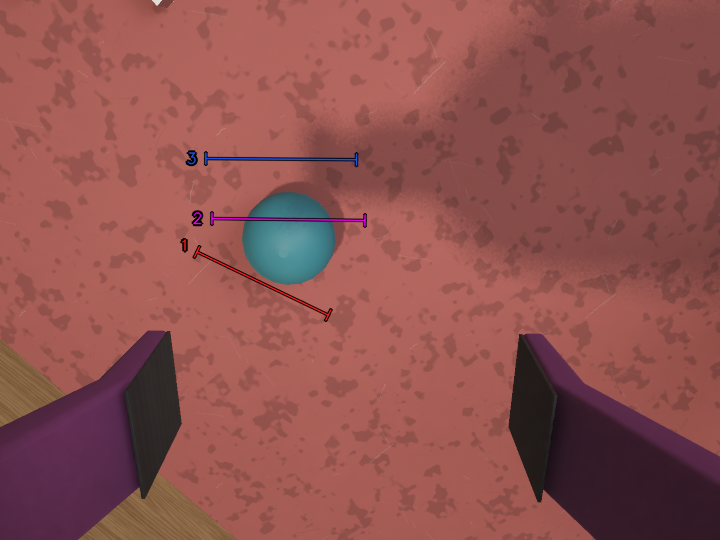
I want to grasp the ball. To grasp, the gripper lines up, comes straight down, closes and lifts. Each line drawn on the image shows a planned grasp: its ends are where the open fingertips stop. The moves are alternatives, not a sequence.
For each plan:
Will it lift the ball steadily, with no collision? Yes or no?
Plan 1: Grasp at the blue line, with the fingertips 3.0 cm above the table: No
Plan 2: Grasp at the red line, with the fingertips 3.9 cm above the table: No
